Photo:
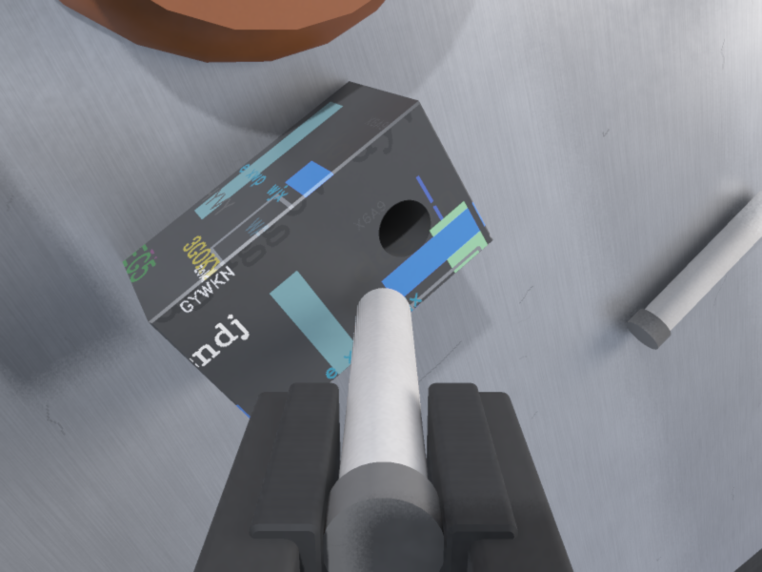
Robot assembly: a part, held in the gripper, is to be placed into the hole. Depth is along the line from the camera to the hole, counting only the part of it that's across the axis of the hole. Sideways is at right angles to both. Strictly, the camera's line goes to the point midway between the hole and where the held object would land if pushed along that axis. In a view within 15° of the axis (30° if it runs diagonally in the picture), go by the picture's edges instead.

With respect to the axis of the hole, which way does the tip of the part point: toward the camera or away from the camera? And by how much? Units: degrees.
Away, 24°
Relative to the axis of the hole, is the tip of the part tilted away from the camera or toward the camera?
Away
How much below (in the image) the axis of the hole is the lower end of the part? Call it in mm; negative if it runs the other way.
17
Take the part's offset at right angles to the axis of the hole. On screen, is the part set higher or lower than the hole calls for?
lower
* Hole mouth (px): (405, 228)
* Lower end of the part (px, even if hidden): (383, 312)
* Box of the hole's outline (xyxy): [378, 199, 430, 257]
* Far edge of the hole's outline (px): (423, 243)
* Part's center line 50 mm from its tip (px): (383, 438)
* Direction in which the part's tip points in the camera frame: [0.00, -0.33, 0.94]
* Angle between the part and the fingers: 0°
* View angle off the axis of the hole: 35°
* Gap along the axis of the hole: 5 mm
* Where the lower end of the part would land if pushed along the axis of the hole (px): (373, 303)
